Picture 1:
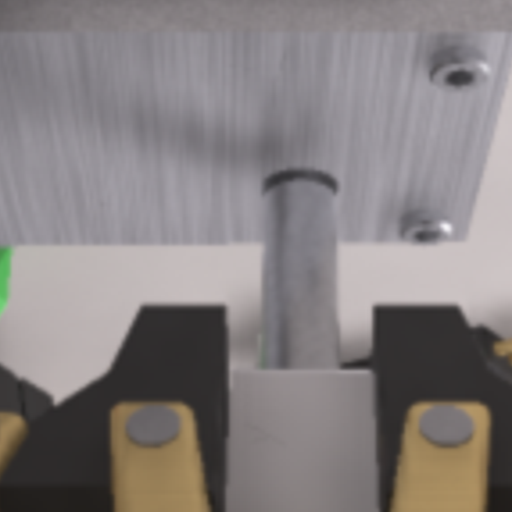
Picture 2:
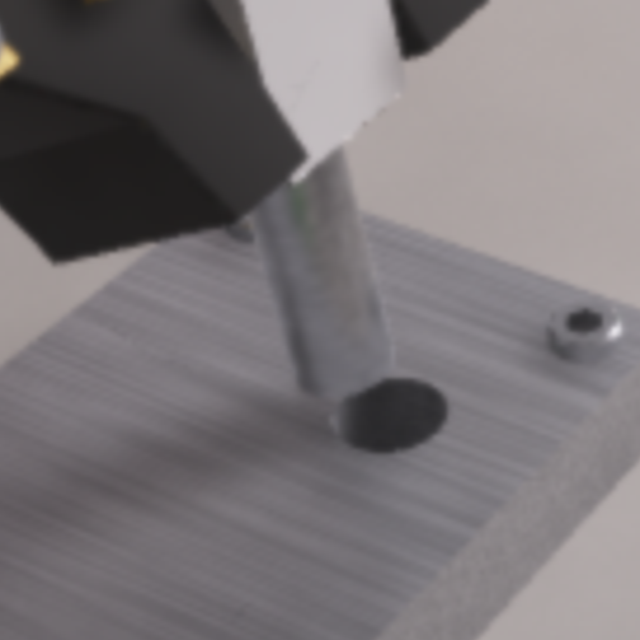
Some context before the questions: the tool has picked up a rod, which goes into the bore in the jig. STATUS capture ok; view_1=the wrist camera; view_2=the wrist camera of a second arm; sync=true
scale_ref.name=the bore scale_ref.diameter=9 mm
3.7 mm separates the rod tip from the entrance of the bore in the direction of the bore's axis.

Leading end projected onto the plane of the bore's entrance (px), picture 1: [299, 171]
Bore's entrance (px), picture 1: [299, 188]
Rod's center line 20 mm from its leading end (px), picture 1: [300, 371]
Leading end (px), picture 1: [300, 201]
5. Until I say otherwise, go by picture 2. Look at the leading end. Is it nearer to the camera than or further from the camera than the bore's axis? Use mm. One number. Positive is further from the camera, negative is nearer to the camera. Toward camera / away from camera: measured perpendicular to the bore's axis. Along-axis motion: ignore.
2.5
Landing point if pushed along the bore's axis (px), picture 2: [350, 400]
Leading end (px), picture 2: [345, 364]
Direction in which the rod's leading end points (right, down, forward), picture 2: [0.09, 0.82, 0.57]
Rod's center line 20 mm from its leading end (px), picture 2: [289, 156]
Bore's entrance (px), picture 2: [390, 414]
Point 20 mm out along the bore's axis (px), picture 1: [304, 358]
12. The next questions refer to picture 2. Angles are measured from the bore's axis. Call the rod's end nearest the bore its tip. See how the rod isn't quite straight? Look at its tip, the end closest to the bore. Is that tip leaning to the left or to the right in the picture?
Right
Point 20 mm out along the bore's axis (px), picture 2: [362, 211]
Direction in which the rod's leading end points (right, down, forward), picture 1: [0.00, -0.69, 0.72]
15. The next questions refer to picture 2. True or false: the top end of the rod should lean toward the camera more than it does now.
True
